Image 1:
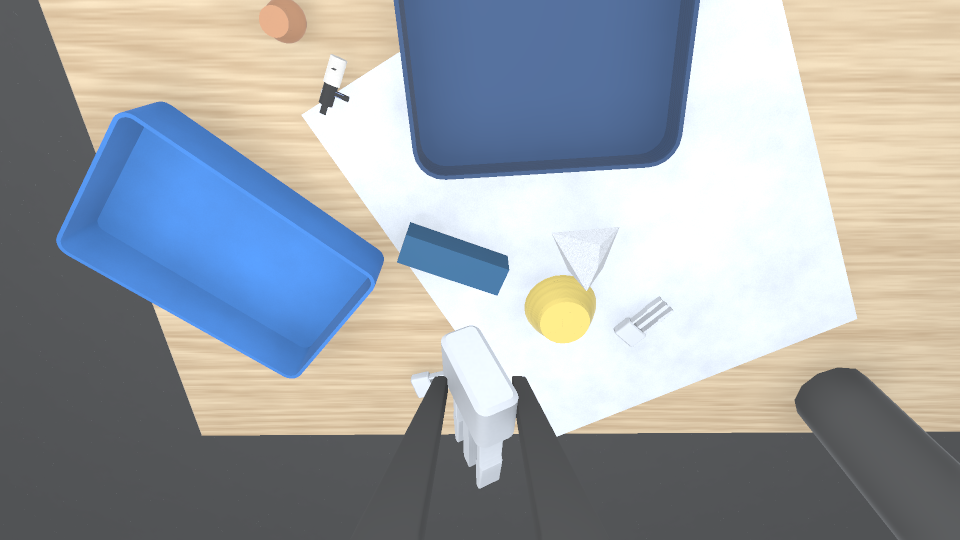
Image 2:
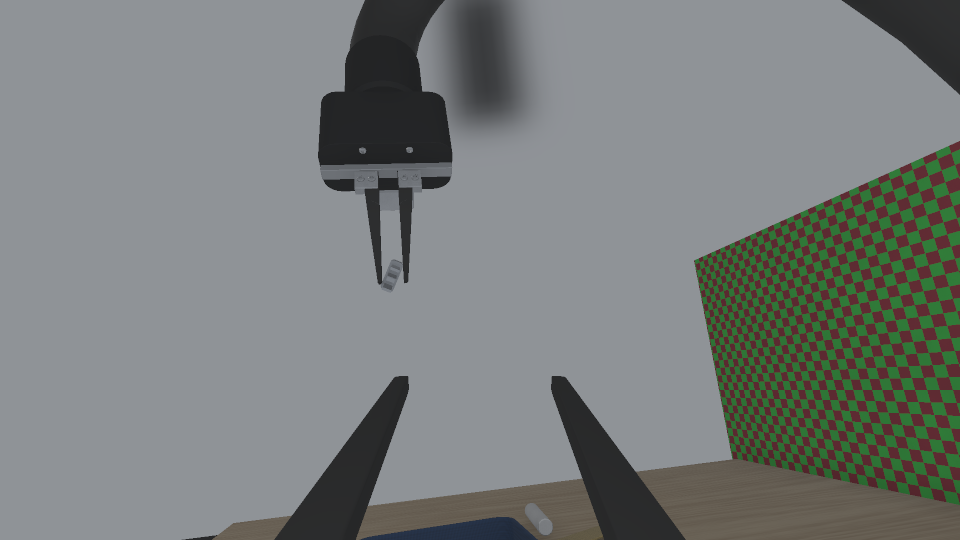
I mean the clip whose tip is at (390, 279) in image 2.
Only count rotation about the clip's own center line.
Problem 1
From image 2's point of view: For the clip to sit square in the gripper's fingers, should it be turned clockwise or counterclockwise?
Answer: counterclockwise
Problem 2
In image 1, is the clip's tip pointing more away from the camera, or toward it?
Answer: away
